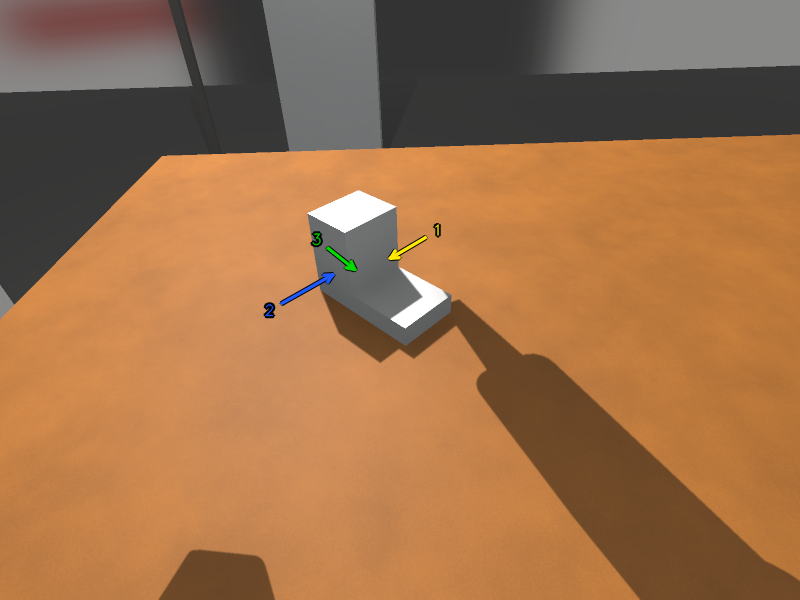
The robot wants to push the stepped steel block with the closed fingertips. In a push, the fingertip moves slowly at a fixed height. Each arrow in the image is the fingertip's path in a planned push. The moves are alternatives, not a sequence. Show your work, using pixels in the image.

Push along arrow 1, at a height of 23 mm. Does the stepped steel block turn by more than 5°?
Center of mass: [366, 263]
Path: [425, 237] to [390, 258]
Looking along the push, its line passes 7 mm left of the center of mass.
Pushing on the left turns it clockwise.
Answer: Yes

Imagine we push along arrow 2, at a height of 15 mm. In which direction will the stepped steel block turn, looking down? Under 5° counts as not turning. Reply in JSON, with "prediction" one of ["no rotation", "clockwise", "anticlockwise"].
Center of mass: [366, 263]
Path: [281, 303] to [332, 274]
Looking along the push, its line passes 15 mm left of the center of mass.
Pushing on the left turns it clockwise.
Answer: {"prediction": "clockwise"}
